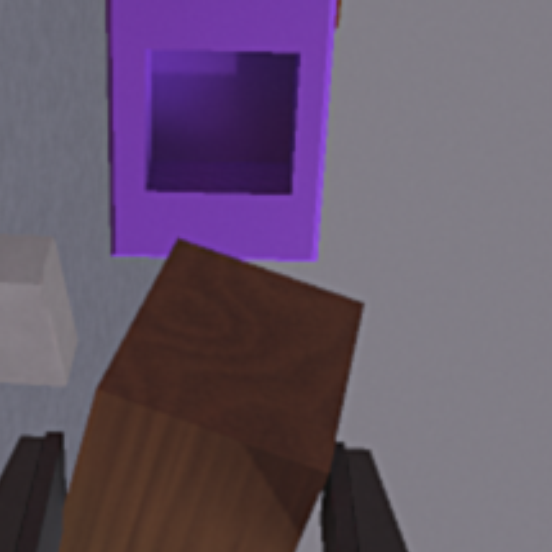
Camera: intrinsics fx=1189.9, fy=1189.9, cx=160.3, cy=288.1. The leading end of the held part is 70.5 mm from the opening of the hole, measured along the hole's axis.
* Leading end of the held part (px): [243, 348]
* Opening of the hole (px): [220, 124]
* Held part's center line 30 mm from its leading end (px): [186, 503]
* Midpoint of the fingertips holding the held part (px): [193, 474]
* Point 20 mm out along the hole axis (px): [218, 170]
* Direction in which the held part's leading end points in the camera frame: [0.25, -0.47, 0.85]
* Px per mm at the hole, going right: 5.8
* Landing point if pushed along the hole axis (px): [243, 133]
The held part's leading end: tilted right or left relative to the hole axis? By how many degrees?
Right, 11°
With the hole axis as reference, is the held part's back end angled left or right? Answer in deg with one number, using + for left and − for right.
+11
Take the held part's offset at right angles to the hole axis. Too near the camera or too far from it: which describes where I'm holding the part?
Too far from it.
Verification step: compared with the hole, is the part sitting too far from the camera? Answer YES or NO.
YES
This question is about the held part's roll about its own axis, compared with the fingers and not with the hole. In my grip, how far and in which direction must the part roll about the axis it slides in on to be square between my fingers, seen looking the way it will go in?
14° counterclockwise
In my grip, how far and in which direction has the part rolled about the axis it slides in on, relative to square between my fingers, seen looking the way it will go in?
14° clockwise
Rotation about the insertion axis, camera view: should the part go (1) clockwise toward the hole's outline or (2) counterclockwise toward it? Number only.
2
